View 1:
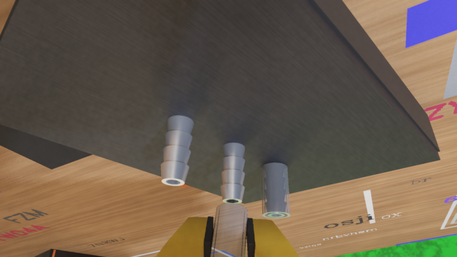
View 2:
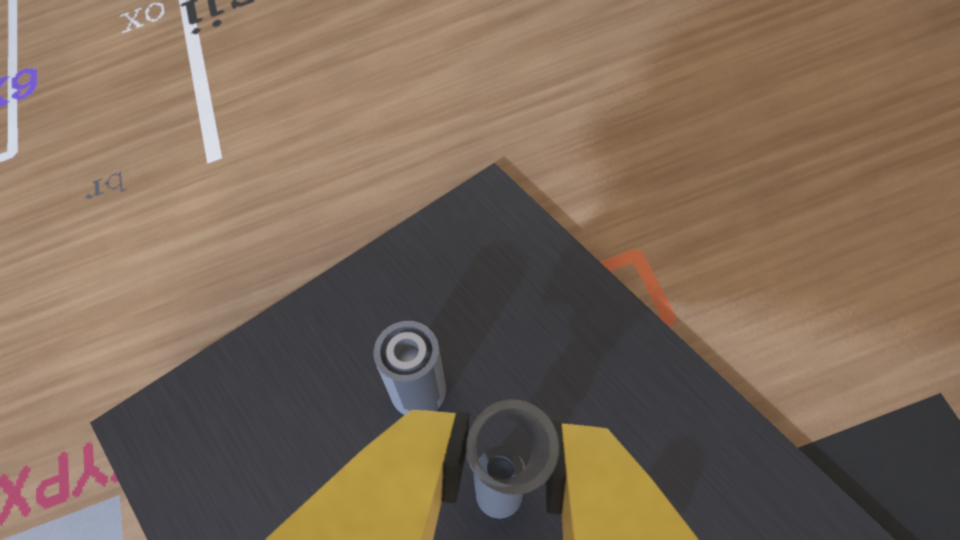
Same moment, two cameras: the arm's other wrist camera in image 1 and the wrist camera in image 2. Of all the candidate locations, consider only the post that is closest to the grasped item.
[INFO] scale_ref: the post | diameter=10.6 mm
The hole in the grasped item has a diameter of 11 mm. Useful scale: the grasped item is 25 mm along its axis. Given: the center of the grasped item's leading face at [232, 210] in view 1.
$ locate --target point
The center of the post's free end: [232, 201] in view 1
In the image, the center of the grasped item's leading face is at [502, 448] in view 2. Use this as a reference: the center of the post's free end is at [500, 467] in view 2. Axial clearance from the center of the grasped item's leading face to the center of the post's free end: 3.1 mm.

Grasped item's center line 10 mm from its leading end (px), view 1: [229, 232]
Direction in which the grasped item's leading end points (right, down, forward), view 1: [0.10, -0.74, 0.67]
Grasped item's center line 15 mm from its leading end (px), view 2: [508, 447]
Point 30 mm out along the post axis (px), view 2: [503, 421]
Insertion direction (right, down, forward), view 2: [0.02, 0.50, 0.86]
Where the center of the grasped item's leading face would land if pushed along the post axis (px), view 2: [501, 452]
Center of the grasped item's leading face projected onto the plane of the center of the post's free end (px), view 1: [232, 203]
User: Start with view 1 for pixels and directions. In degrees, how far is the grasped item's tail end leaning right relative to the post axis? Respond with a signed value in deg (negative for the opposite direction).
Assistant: -4
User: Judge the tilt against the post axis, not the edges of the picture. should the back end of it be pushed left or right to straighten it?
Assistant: right
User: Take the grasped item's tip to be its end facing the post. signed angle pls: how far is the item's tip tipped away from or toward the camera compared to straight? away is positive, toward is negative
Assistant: +13°
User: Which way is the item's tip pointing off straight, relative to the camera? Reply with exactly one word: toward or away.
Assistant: away
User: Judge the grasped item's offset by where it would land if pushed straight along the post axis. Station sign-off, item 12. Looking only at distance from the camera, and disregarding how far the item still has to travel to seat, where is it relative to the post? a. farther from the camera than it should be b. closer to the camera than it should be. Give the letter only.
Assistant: a
